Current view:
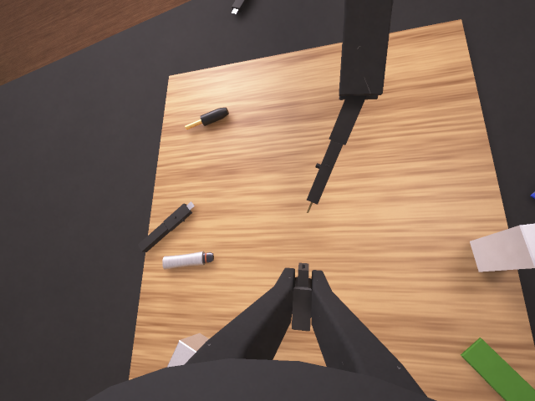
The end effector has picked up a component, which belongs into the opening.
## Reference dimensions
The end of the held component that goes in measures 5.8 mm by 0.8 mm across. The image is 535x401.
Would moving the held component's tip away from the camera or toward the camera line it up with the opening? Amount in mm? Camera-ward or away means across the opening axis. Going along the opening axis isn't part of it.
2.0 mm toward

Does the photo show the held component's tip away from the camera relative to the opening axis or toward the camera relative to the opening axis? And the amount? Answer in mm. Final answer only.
2.0 mm away

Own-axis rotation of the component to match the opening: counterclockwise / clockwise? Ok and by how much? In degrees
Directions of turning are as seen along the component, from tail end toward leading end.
Can't tell exactly from this view: probably between 9.0° clockwise and 24.0° counterclockwise. I'd look again from closer, or from another side.

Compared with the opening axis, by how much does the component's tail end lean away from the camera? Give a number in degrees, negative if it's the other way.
-12.1

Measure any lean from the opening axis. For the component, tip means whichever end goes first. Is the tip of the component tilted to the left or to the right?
The tip is tilted to the left.

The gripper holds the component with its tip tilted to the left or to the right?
The tip is tilted to the left.

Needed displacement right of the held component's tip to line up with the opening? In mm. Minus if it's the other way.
-0.8

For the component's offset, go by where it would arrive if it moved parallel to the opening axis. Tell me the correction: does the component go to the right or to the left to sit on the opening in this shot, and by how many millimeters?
To the left, 0.8 millimeters
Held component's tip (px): (308, 211)
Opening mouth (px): (303, 266)
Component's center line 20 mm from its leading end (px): (327, 166)
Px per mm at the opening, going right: 2.5
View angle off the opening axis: 73.5°
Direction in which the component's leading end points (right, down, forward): [-0.33, 0.90, 0.30]
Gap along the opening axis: 22.5 mm
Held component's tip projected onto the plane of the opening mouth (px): (305, 265)
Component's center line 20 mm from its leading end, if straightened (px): (310, 162)
